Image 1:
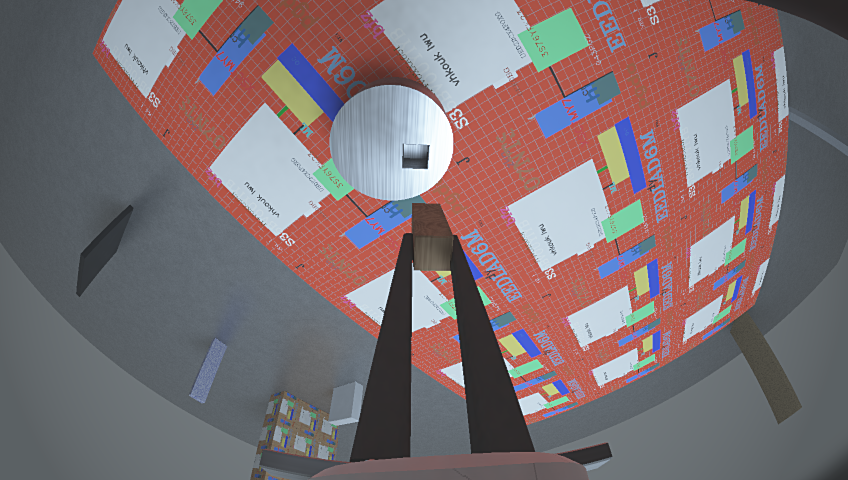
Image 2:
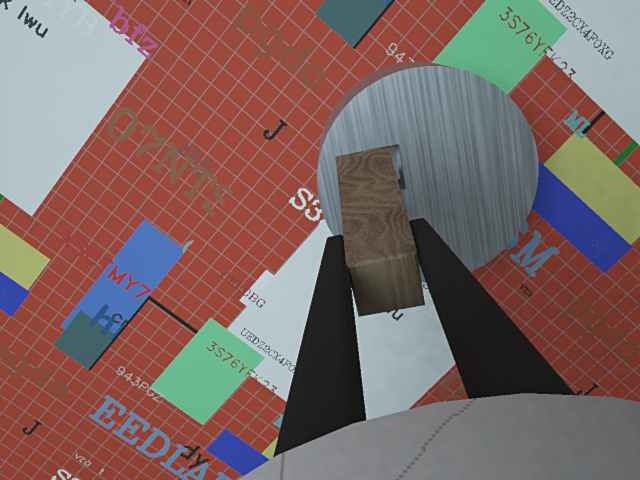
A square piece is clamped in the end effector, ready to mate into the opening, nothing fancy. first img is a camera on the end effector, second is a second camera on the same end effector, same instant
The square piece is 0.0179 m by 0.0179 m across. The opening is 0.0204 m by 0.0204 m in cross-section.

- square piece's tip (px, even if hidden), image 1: [425, 216]
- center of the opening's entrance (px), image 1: [415, 156]
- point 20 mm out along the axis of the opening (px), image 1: [415, 166]
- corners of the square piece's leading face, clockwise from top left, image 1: [413, 203], [438, 204], [437, 228], [412, 228]
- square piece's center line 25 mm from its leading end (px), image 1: [428, 228]
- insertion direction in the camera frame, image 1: [0.00, -0.60, 0.80]
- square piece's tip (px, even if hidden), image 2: [366, 173]
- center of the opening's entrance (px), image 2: [379, 172]
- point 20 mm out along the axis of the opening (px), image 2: [383, 181]
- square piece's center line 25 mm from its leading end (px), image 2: [373, 211]
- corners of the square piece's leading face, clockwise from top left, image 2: [337, 156], [386, 147], [393, 189], [347, 198]
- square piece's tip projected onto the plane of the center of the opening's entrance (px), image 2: [357, 142]
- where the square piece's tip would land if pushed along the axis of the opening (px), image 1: [423, 174]
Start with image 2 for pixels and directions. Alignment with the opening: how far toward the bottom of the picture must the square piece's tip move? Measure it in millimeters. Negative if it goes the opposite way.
+13
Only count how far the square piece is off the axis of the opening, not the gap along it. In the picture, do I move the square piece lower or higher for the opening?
Move it lower in the picture.
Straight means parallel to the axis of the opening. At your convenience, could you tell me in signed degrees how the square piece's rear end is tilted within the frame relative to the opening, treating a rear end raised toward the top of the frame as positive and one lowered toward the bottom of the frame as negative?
-16°
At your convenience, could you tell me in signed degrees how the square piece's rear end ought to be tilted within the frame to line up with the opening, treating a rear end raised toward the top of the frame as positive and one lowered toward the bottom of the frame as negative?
+16°
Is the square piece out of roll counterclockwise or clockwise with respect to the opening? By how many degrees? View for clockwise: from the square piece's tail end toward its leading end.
0°
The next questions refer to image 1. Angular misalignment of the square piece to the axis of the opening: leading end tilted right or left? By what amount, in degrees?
2° left
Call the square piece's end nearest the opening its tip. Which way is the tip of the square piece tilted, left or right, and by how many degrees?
Left, 2 degrees
